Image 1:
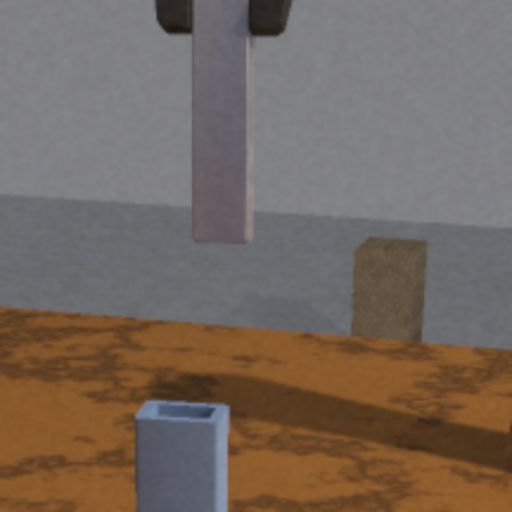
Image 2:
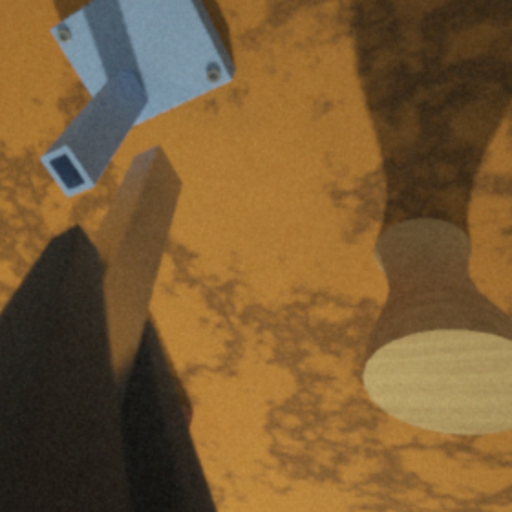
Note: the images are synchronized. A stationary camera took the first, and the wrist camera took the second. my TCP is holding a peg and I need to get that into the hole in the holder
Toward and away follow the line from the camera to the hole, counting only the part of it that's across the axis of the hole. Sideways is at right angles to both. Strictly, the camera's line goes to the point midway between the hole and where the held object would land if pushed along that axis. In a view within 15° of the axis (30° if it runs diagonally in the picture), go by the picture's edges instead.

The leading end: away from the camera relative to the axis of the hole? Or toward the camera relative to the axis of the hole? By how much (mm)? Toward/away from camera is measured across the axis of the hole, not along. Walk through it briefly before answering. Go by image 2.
Image 2: leading end at x=158, y=169, hole at x=67, y=172
Image 1: leading end at x=222, y=242, hole at x=182, y=411
Let g be the gap along the axis, d the offset away from image 2's camera, and s the offset to the right in image 2
s ≈ 22.0 mm
In image 2 it looks -14.6 mm out along the axis: 0.64 g + 0.76 d - 0.08 s = -14.6
In image 1 it looks 37.3 mm out along the axis: 0.96 g - 0.28 d + 0.09 s = 37.3
Solving: g = 25.6 mm, d = -38.4 mm
Answer: Toward, 38.4 mm
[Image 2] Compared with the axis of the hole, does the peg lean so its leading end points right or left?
Left
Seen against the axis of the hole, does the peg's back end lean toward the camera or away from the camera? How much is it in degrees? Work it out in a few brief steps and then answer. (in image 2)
If it were straight, the peg would be seen about 34° from end-on
It's seen about 29° from end-on
Its back end leans 34 - 29 = 5° toward the camera, so its leading end points away from the camera
Answer: Toward, 5°
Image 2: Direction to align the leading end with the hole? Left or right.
Left
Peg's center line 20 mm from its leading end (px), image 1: x=222, y=148
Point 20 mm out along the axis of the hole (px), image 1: x=181, y=313
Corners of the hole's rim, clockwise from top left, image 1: x=155, y=403, x=215, y=407, x=209, y=418, x=147, y=415
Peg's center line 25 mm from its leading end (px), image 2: x=138, y=223
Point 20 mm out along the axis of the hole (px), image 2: x=42, y=205
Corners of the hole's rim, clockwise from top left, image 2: x=48, y=161, x=65, y=153, x=86, y=182, x=68, y=190
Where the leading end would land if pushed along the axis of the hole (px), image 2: x=180, y=124
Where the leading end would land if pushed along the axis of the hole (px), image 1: x=221, y=355
